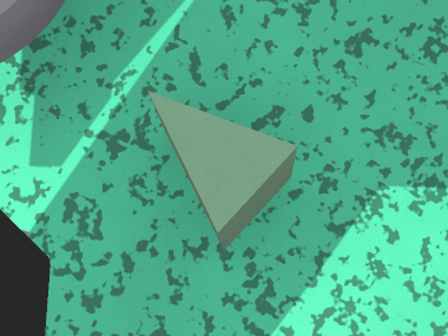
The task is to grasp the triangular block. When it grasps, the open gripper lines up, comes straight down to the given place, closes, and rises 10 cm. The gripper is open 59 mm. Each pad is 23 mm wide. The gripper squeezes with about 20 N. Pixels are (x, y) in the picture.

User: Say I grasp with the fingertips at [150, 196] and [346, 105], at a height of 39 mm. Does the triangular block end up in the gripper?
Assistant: Yes
